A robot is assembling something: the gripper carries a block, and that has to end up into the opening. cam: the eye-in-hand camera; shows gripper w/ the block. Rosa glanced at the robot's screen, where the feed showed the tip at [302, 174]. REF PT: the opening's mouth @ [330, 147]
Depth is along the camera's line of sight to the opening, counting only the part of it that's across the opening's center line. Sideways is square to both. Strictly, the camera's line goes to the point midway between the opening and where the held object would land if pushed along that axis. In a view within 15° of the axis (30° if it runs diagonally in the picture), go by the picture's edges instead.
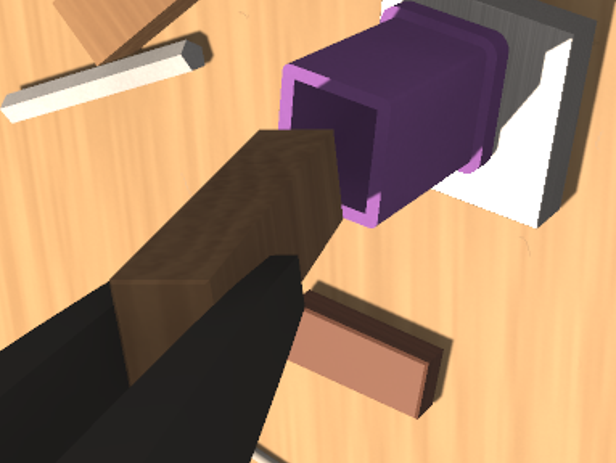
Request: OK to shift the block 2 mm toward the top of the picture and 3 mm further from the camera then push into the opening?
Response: No. That move goes the wrong way. Tilt the block's back end 9° toward the top of the picture and 18° further from the camera, pivoting on its tip. Twist it 14° clockwise, as seen from its back end. Shift the block 2 mm toward the top of the picture and 3 mm nearer to the camera. Then slide it straight in.

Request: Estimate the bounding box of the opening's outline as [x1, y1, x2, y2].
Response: [286, 79, 377, 214]

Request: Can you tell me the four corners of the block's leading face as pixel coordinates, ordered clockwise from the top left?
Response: [263, 131], [331, 131], [340, 215], [275, 215]

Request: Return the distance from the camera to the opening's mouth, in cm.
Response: 22.0 cm

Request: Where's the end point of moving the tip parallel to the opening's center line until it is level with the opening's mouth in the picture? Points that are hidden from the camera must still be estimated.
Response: [323, 162]

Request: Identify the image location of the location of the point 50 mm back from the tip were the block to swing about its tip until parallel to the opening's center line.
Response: [76, 302]

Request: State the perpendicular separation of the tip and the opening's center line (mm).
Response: 3 mm
